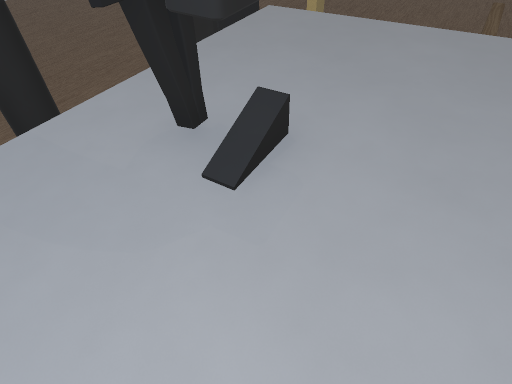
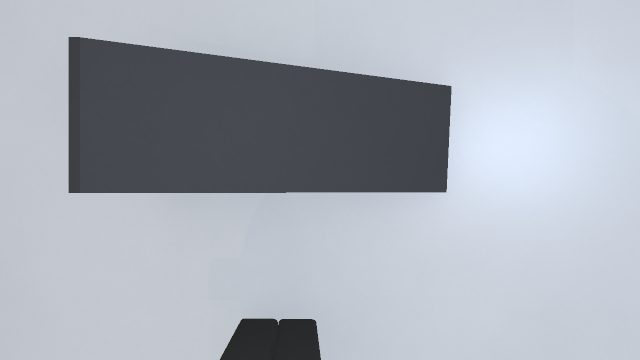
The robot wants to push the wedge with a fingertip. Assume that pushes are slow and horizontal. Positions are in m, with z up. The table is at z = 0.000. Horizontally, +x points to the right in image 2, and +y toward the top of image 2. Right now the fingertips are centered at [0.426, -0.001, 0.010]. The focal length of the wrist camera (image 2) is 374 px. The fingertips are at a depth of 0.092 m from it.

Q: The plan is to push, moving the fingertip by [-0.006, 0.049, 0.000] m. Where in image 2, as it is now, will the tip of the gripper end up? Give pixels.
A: [252, 150]

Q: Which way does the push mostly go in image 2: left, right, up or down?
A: up

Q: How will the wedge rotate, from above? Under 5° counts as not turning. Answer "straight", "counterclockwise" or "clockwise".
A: straight
